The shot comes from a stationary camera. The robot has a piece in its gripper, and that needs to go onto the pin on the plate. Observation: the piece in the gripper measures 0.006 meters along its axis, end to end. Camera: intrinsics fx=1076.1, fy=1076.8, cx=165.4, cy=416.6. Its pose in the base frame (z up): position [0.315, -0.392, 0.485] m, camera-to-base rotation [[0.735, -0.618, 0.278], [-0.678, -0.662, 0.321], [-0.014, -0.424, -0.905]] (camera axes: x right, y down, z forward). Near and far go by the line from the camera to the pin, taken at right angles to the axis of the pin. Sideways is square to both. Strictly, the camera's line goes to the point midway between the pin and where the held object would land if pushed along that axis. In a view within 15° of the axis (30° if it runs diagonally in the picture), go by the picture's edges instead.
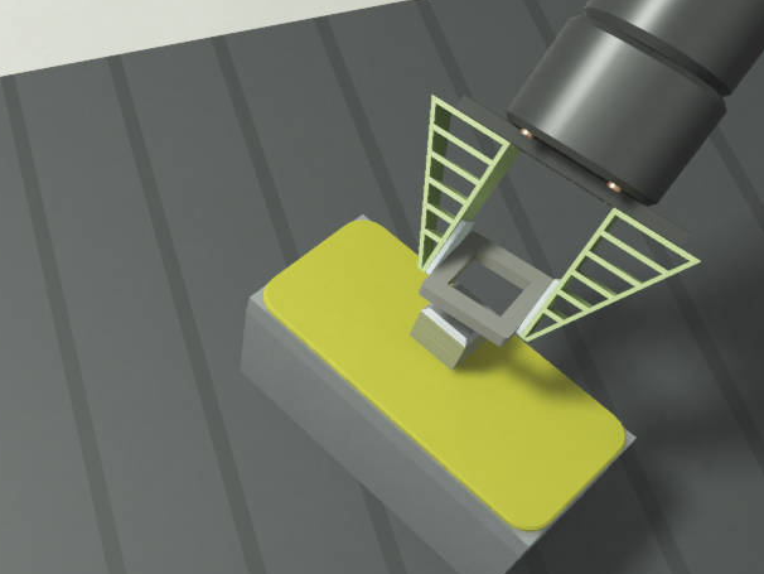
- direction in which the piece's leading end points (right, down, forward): [-0.07, 0.54, 0.84]
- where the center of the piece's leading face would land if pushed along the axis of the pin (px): [471, 315]
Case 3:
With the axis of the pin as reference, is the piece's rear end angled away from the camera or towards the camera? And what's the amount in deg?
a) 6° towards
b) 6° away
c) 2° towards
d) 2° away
d
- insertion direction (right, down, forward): [-0.08, 0.50, 0.86]
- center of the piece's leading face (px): [484, 292]
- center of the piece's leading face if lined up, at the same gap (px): [475, 287]
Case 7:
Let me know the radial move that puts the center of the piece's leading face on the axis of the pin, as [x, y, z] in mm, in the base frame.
[-0.8, 3.8, 0.1]
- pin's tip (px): [462, 310]
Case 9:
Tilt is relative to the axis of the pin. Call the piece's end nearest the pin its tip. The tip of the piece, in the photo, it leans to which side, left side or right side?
right
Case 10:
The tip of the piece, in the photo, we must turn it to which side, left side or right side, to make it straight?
left
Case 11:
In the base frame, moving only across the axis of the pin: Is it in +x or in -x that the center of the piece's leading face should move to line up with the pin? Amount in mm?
0.8 mm -x
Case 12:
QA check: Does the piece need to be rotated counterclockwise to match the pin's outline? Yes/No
No
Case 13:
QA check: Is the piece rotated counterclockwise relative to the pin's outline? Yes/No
Yes
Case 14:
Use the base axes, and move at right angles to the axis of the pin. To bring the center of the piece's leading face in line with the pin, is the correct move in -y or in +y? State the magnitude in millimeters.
3.8 mm +y
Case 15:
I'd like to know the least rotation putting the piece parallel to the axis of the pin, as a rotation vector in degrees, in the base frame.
[3, -1, 0]
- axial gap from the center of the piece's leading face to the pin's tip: 14.8 mm
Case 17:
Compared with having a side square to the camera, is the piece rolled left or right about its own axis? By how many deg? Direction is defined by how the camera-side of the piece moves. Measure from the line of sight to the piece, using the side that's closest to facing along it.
12° left
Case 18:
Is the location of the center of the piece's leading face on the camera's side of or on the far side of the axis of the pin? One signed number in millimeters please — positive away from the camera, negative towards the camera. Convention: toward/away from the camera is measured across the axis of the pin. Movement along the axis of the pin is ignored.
-0.3
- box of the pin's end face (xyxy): [429, 283, 495, 338]
